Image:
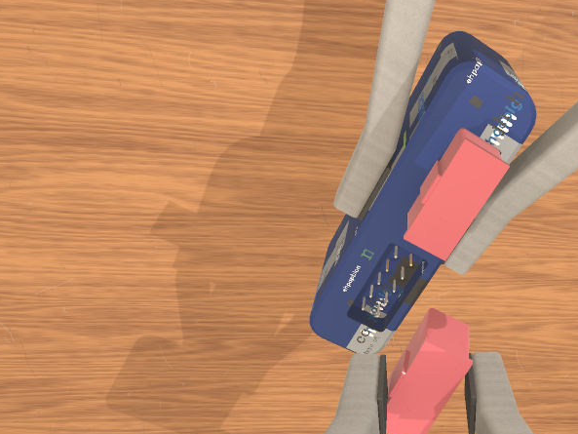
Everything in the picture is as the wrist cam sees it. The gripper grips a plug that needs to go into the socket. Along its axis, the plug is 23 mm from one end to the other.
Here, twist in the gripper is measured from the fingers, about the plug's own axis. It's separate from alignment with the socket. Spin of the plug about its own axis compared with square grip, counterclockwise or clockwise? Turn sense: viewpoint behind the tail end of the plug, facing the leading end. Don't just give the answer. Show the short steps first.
Across its leading end, its midline runs from (407,346) to (446,364)
Square in the fingers, that would run from (404,354) to (449,356)
So it's rolled about 28° clockwise
Final answer: clockwise

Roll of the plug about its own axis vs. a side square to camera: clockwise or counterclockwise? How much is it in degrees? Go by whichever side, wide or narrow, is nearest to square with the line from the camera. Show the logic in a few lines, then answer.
Across its leading end, its midline runs from (407,346) to (446,364)
Square to the camera, that would run from (404,352) to (448,358)
So it's rolled about 20° clockwise
Final answer: clockwise, 20°

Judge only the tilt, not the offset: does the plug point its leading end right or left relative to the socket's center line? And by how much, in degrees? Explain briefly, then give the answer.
Leading end at (426,355)
20 mm back along its center line: (422,390)
If it were straight, that would be at (428,395)
The difference has a component of 6.1 px left
At about 3.36 px/mm, that's 6.1 / 3.36 = 1.8 mm
Its tail end leans asin(1.8 / 20) = 5° that way, so its leading end points right
Final answer: right, 5°

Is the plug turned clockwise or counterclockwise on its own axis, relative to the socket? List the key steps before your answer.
Across its leading end, its midline runs from (407,346) to (446,364)
Matched to the socket, that would run from (407,344) to (445,365)
So it's rolled about 4° counterclockwise
Final answer: counterclockwise

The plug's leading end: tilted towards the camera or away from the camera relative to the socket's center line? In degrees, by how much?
away, 5°

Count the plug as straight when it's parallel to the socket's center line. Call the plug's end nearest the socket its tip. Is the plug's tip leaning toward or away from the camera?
It's leaning away from the camera.

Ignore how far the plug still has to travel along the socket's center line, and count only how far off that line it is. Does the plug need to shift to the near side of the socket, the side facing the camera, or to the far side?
near

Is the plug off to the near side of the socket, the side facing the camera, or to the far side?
far
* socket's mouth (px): (386,289)
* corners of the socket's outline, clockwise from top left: (390,241), (429,262), (382,333), (344,315)
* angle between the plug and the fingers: 7°
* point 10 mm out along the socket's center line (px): (385,305)
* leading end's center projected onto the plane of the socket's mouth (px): (425,316)
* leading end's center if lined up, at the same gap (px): (383,327)
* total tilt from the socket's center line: 7°
